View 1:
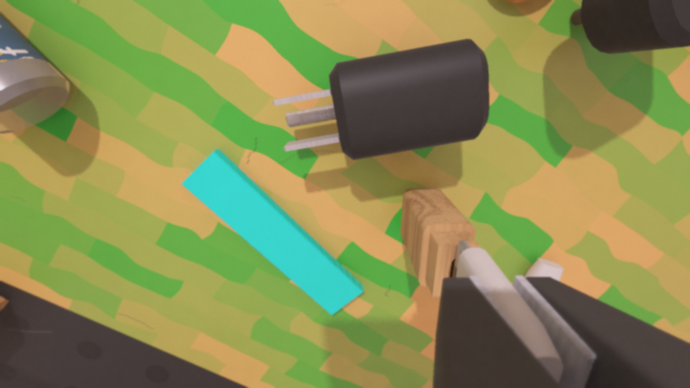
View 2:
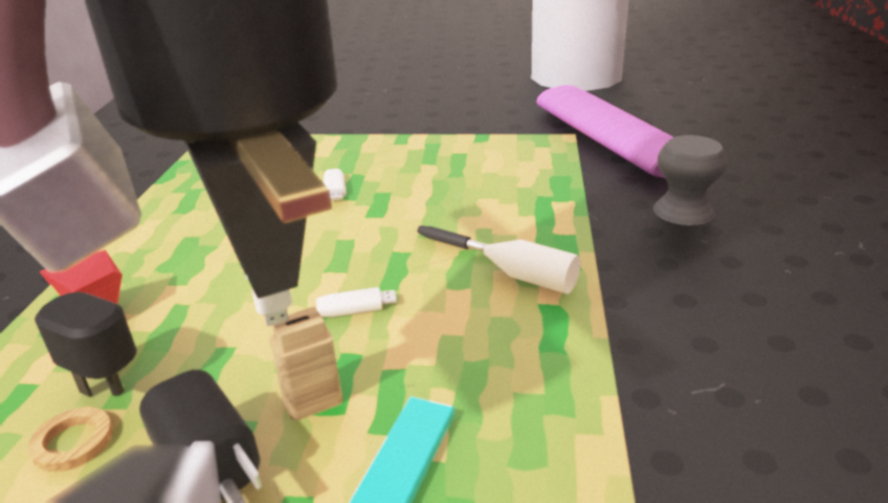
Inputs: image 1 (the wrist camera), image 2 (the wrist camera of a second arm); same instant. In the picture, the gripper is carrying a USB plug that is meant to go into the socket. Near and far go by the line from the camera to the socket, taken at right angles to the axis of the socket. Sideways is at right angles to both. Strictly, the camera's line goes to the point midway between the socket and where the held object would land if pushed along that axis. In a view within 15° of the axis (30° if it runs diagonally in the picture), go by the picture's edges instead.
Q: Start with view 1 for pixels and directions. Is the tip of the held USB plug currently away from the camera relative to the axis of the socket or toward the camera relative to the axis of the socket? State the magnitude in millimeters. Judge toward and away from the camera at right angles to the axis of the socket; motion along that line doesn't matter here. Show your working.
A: View 1: tip at (461, 253), socket at (455, 272)
View 2: tip at (277, 322), socket at (297, 320)
Let g be the gap along the axis, d the offset away from view 1's camera, and s the offset to the right in view 1
s ≈ 3.7 mm
In view 1 it looks -3.4 mm out along the axis: 0.63 g + 0.78 d - 0.03 s = -3.4
In view 2 it looks -6.8 mm across the axis (right is positive): 0.71 d - 0.71 s = -6.8
Solving: g = 2.1 mm, d = -5.9 mm
=> 5.9 mm toward
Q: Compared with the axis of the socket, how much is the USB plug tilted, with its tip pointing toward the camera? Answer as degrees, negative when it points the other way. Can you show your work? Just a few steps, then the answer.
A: If it were straight, the USB plug would be seen about 37° from end-on
It's seen about 35° from end-on
Its rear end leans 37 - 35 = 2° toward the camera, so its tip points away from the camera
=> -2
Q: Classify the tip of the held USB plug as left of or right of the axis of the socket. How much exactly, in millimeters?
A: 3.7 mm right
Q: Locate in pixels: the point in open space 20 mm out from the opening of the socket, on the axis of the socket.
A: (488, 328)
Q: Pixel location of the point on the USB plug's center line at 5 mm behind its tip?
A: (467, 264)
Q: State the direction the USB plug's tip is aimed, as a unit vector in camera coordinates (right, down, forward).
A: [0.02, -0.34, 0.94]
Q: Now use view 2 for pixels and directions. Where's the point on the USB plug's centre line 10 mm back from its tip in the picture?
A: (273, 299)
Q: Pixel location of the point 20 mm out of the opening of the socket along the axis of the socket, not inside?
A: (288, 274)
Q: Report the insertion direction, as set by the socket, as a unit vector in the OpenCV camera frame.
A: [0.04, 0.85, 0.53]
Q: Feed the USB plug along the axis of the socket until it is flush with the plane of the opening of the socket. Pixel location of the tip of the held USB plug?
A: (278, 327)
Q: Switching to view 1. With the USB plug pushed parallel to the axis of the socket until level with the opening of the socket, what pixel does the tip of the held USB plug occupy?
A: (458, 249)
